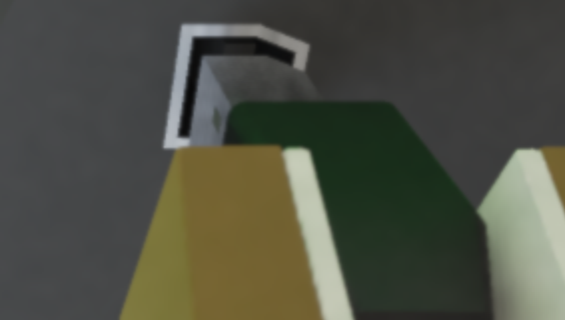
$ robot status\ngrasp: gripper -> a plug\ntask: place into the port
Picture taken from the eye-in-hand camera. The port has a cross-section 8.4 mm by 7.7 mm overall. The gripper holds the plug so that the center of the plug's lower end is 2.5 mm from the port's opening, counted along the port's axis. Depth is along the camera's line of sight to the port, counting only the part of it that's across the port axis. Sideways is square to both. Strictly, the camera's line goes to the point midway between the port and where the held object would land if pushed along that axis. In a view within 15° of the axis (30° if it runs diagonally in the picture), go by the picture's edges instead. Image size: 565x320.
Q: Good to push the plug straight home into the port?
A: Yes. It's lined up and straight, so slide it straight in.
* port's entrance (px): (236,88)
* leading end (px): (244,105)
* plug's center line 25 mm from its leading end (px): (360,305)
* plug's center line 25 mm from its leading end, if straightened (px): (359,306)
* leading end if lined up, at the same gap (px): (245,103)
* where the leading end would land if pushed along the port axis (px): (236,89)
